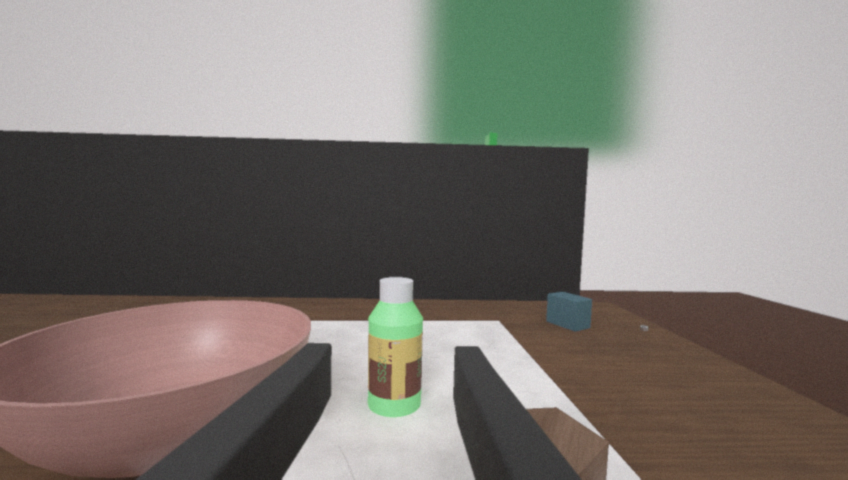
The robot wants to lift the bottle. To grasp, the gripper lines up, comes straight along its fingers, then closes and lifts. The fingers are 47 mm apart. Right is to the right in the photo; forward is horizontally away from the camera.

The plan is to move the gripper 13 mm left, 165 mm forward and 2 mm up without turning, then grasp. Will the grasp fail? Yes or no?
Yes

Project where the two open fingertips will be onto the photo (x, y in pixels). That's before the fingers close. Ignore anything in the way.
(365, 280) and (422, 281)
